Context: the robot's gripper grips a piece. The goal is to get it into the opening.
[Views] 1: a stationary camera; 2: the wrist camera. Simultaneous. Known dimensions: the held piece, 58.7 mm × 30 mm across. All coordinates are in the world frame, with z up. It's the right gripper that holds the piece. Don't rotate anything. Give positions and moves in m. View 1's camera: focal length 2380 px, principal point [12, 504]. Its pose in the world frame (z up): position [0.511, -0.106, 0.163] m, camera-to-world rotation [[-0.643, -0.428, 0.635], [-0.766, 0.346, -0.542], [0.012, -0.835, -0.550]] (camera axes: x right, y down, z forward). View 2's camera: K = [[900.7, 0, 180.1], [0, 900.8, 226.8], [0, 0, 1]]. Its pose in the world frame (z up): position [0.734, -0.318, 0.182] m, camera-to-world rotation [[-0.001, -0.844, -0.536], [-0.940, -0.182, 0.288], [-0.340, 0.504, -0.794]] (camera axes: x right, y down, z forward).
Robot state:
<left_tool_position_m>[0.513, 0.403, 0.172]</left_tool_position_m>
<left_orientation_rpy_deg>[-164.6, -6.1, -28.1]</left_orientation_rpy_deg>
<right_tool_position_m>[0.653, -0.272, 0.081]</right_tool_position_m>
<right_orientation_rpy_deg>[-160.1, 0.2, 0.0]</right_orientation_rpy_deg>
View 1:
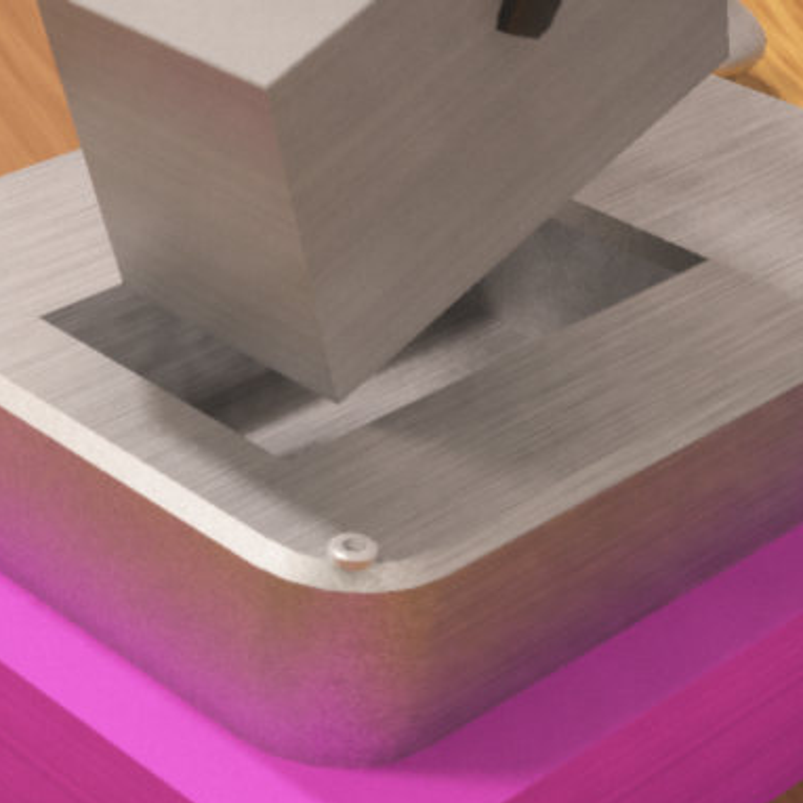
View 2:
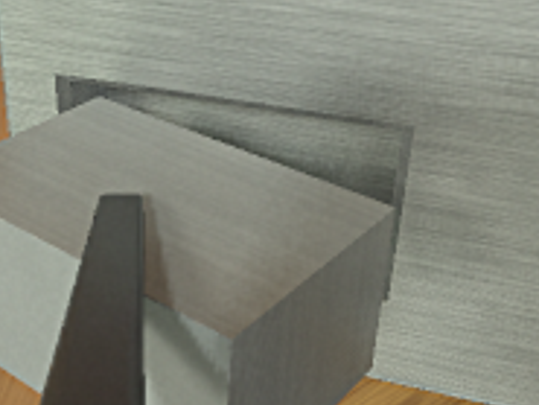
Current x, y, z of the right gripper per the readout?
[0.653, -0.272, 0.081]
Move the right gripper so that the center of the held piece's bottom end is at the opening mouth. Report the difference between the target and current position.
[0.000, 0.005, -0.011]
